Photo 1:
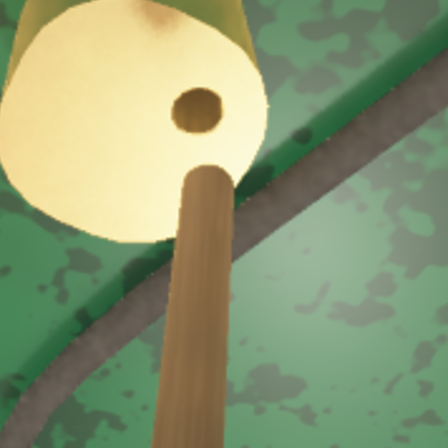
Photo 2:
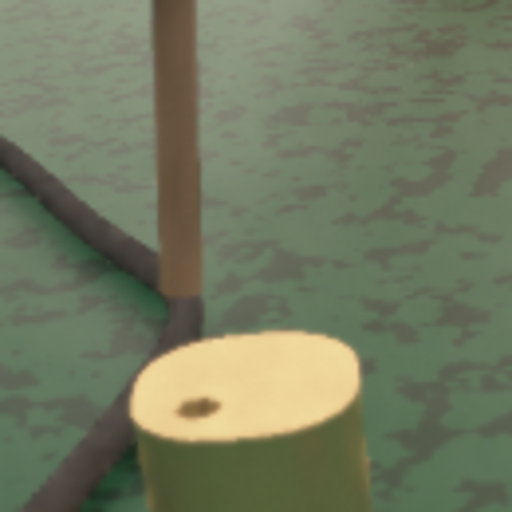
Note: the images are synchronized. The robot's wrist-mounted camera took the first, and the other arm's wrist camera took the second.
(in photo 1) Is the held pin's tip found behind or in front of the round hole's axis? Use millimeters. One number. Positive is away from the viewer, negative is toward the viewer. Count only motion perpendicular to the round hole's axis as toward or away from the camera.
-0.2

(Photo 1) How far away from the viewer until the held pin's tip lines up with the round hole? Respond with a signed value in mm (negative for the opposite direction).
0.2
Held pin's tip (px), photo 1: (208, 186)
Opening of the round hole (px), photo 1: (198, 112)
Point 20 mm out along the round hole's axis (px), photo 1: (211, 218)
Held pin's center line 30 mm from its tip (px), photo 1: (189, 421)
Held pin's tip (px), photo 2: (181, 290)
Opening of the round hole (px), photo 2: (198, 407)
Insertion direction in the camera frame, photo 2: [0.06, 0.85, 0.53]
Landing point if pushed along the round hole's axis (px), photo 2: (199, 408)
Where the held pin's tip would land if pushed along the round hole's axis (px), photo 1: (198, 110)

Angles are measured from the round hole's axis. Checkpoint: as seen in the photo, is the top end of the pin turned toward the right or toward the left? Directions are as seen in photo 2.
right
